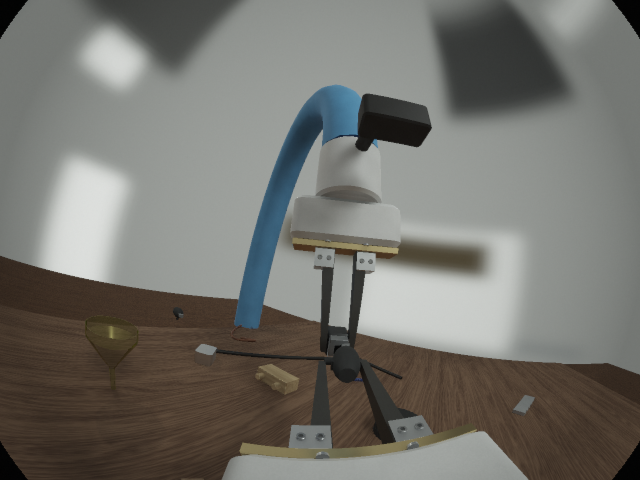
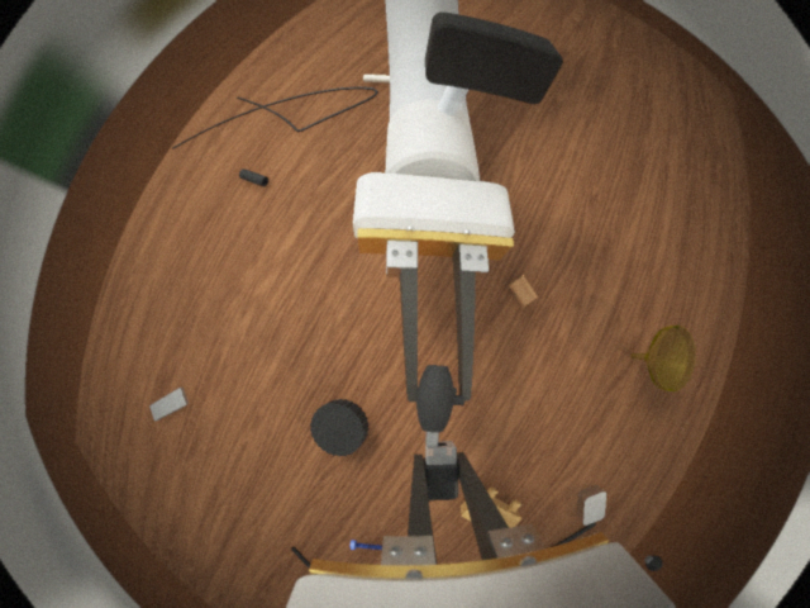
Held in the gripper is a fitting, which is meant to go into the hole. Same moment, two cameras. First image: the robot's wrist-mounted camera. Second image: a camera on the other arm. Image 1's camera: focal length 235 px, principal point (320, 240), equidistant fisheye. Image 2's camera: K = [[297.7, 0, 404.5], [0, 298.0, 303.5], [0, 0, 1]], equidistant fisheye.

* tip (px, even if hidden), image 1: (344, 348)
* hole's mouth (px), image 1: (338, 350)
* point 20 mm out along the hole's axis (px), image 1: (340, 361)
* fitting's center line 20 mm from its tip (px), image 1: (345, 359)
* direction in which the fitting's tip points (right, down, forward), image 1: [0.06, 0.02, 1.00]
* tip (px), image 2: (431, 445)
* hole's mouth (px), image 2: (440, 444)
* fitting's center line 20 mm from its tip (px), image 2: (434, 409)
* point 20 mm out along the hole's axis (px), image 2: (440, 409)
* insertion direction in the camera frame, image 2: [0.00, 0.97, -0.26]
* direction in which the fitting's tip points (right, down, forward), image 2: [-0.08, 0.96, -0.26]
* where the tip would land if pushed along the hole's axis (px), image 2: (431, 445)
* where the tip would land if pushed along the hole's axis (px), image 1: (344, 348)
